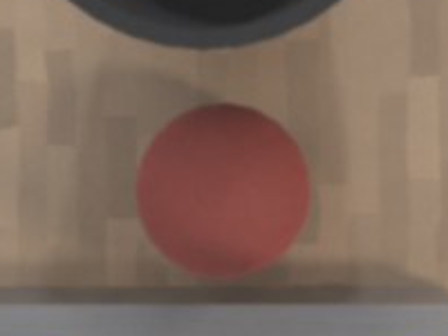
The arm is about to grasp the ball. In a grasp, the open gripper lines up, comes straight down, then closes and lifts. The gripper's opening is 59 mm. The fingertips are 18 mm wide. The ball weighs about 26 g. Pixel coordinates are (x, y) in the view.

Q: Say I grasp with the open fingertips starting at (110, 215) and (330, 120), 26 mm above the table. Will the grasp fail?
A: No.
